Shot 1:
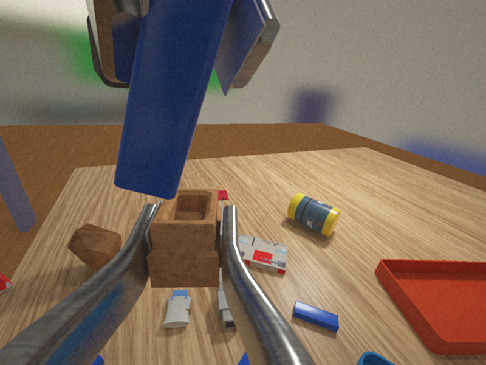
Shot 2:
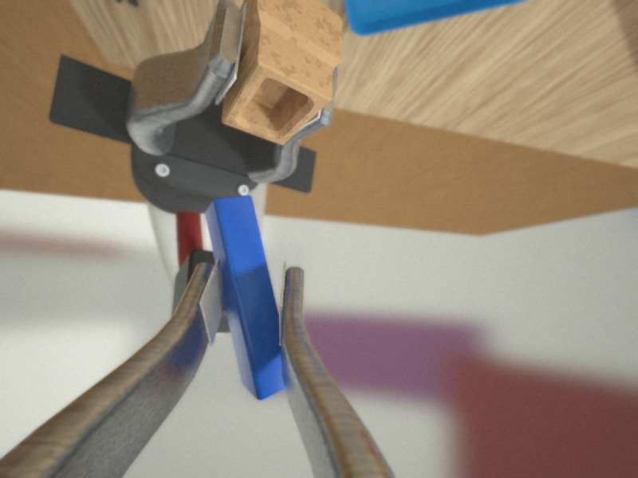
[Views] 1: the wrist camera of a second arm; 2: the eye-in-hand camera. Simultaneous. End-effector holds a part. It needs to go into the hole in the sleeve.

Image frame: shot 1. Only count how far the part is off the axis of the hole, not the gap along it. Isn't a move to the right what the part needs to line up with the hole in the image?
Yes
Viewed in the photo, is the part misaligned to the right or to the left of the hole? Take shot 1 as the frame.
Left
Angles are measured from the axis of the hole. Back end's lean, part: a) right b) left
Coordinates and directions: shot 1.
a
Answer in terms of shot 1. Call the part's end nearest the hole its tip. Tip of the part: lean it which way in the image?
Right
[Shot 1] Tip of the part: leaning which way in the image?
Left
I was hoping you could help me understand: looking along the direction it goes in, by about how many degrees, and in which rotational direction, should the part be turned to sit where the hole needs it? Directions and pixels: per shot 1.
5° clockwise
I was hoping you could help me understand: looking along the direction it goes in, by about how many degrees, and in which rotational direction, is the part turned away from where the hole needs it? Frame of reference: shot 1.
5° counterclockwise
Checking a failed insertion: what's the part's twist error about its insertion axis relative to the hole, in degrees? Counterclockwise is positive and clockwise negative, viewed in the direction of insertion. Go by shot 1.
5°
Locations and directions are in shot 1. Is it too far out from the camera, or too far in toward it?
Too far in toward the camera, 19.5 mm.
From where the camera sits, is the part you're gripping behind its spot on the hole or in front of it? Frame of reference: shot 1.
In front
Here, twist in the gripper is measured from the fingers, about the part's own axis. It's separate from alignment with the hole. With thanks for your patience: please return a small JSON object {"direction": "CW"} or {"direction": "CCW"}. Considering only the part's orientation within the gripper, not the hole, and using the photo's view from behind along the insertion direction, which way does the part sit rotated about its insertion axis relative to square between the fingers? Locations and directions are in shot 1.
{"direction": "CW"}
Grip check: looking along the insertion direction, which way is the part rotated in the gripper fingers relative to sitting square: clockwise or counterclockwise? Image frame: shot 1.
Clockwise
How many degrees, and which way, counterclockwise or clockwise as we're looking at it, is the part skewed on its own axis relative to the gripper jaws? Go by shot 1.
26 degrees clockwise
